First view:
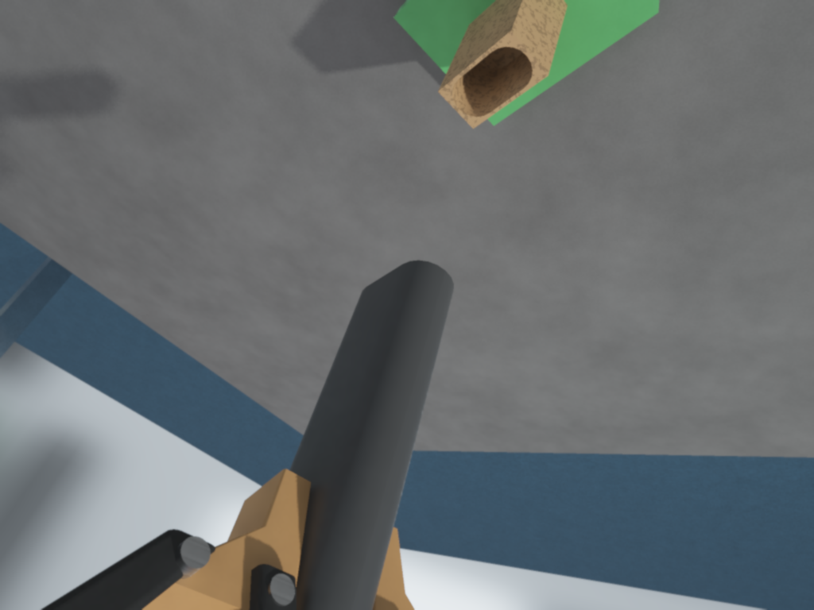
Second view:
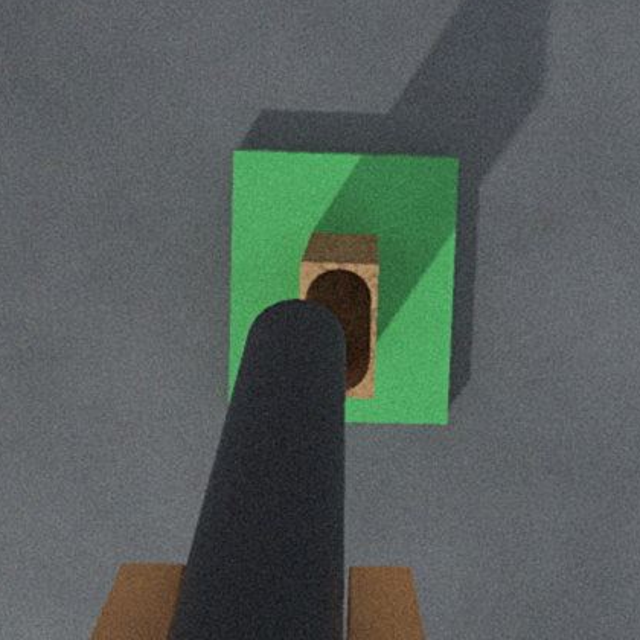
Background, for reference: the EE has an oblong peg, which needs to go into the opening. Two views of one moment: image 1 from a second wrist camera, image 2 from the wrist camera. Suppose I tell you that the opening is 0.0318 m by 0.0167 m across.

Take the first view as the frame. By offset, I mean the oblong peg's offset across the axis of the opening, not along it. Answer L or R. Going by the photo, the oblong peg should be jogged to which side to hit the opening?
R

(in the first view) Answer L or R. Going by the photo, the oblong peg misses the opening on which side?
L

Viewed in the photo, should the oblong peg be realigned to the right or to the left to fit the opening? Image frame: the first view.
Right

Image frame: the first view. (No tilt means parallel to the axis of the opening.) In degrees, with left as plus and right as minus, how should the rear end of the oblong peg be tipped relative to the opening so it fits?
+2.0°

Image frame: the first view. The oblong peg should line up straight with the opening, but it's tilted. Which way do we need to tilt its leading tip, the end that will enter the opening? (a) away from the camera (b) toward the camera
b

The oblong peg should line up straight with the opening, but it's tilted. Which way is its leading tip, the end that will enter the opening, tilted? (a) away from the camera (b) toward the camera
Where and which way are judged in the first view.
a

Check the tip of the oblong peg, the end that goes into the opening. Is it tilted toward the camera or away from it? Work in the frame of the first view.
Away from it

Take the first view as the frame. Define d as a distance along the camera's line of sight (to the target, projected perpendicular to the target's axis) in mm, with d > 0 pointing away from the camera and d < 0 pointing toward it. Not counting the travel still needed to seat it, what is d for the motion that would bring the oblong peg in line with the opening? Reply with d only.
-12.6
